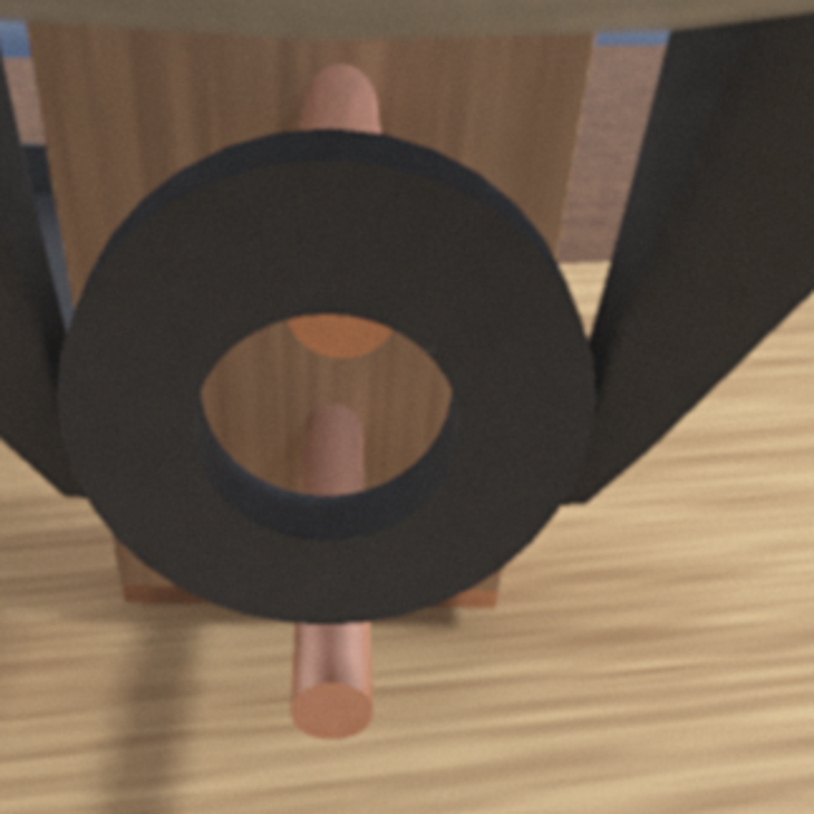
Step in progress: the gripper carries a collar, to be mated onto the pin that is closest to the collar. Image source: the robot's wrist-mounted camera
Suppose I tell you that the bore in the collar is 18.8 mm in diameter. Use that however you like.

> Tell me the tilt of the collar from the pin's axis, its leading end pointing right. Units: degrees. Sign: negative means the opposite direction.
0
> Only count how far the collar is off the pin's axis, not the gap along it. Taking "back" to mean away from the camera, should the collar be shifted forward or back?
forward
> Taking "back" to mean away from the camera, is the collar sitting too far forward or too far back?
too far back
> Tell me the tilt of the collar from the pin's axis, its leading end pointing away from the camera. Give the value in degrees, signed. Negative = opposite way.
-3
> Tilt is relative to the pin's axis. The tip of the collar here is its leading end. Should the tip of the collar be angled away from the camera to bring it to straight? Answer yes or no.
yes
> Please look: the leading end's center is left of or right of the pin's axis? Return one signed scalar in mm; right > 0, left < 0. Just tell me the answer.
-1
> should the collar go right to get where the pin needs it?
yes
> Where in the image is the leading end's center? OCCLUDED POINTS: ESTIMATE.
[326, 395]
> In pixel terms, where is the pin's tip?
[342, 302]
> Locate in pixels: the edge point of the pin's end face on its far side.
[342, 358]
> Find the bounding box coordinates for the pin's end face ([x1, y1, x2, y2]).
[283, 243, 401, 357]
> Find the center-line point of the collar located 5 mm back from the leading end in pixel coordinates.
[326, 432]
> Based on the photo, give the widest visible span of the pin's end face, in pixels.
119 px
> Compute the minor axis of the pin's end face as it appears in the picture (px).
115 px
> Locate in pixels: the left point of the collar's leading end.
[78, 396]
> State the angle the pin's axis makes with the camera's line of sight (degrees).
23°
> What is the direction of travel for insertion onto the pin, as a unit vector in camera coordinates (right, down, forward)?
[0.01, -0.66, 0.75]
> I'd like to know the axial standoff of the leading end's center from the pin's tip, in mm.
1 mm
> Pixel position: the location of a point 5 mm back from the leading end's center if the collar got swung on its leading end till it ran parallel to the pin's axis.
[325, 428]
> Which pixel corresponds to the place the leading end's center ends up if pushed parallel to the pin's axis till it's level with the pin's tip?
[326, 387]
